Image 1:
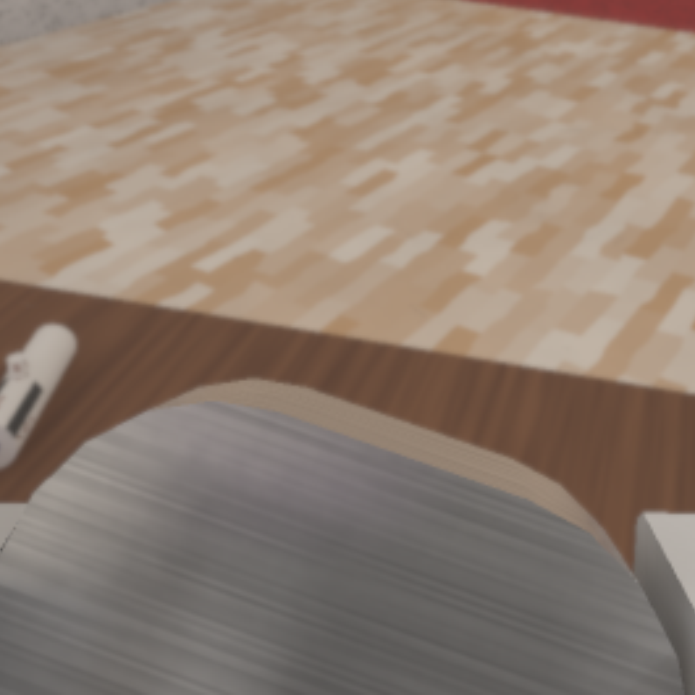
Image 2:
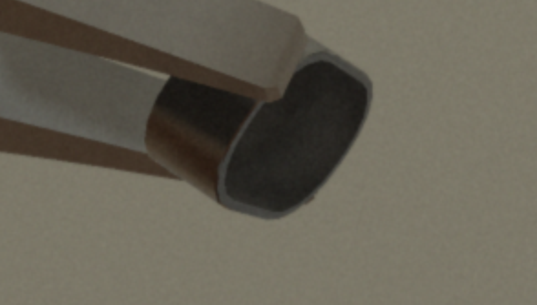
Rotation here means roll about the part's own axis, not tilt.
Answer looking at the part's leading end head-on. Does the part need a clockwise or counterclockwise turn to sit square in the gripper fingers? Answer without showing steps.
clockwise
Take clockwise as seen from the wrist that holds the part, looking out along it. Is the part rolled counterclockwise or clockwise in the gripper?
clockwise
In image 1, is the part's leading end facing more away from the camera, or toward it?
away
